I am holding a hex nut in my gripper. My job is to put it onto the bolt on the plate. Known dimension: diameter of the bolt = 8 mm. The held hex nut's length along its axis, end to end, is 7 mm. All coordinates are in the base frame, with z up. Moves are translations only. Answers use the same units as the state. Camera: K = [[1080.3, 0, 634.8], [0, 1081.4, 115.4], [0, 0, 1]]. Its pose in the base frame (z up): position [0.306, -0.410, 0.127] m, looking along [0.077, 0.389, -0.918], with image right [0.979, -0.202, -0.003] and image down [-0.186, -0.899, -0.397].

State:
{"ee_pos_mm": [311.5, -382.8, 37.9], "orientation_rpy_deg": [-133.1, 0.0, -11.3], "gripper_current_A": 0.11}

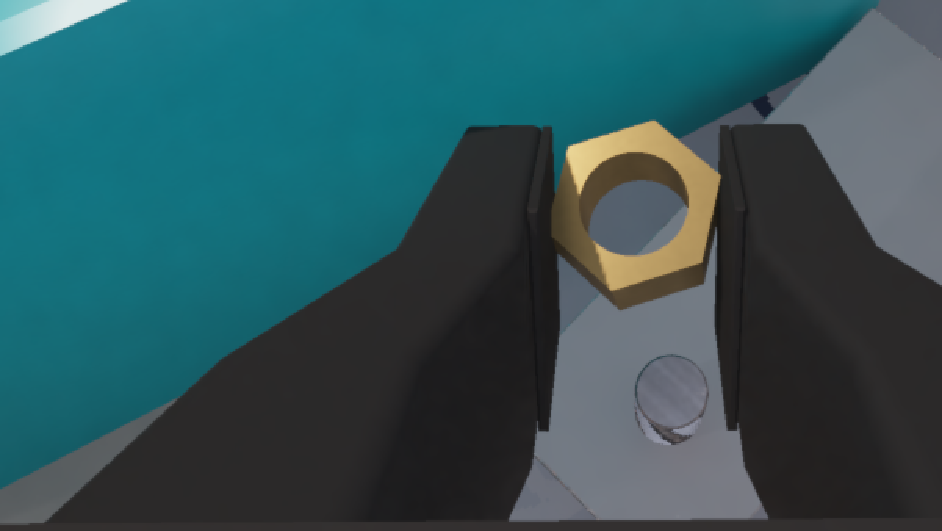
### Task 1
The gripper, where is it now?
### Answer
[311.5, -382.8, 37.9]
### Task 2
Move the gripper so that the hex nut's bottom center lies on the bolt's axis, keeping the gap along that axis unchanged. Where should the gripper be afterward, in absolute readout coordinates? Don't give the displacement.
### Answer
[312.8, -392.9, 37.9]
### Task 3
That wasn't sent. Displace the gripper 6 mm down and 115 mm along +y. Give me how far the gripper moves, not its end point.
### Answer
[0.0, 115.0, -6.0]
